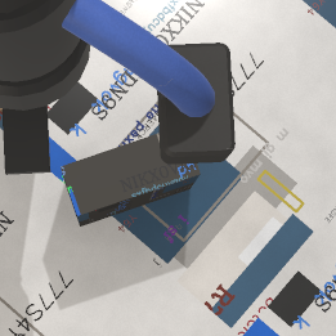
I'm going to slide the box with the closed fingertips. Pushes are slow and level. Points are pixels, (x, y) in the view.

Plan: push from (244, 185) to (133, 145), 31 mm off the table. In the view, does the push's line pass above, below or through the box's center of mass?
Above it

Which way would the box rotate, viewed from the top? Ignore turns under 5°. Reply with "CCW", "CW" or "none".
CCW
